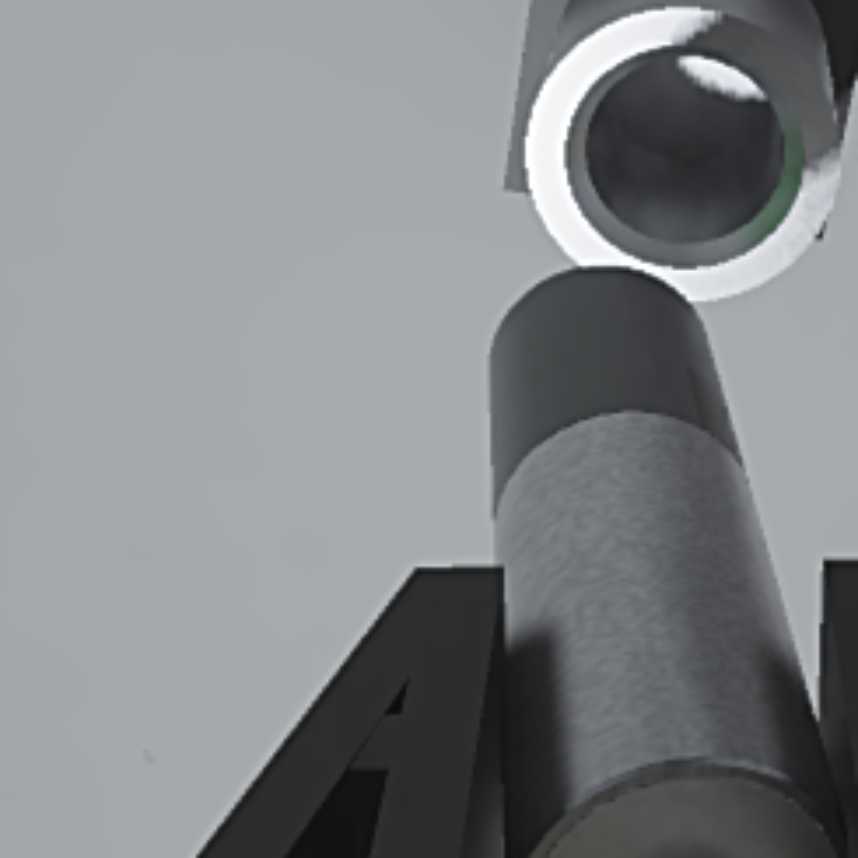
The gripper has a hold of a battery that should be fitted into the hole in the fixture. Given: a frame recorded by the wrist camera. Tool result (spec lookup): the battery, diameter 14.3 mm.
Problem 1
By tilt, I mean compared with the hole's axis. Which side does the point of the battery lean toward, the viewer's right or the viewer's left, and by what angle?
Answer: The viewer's left, 7°
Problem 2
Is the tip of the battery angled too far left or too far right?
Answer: Too far left
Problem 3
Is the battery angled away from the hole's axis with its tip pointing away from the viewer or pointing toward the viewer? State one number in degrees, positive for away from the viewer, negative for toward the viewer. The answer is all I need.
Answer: 1
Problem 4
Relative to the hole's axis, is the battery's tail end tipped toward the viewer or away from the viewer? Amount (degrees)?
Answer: 1° toward
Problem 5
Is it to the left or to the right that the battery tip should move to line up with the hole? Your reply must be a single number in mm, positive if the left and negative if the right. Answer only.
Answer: -4.4
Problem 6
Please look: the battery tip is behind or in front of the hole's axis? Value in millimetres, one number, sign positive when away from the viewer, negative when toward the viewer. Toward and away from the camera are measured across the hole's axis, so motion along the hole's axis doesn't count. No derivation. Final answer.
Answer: 6.2
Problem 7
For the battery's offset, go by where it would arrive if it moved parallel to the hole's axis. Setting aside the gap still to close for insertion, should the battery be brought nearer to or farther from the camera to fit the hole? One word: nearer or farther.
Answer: nearer
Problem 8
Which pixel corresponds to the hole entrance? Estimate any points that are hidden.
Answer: (684, 159)
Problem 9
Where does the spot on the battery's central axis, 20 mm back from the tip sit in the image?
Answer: (625, 524)
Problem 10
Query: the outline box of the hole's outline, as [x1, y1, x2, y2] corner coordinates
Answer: [583, 63, 785, 251]
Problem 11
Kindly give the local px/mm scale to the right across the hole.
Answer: 13.4
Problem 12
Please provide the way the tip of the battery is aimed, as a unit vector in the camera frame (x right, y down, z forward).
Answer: [-0.17, -0.34, 0.93]
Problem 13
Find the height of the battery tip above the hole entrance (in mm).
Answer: 22.2
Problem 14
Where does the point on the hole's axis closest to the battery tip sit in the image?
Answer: (676, 283)
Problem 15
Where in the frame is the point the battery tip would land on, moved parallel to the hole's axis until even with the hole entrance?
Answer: (618, 229)
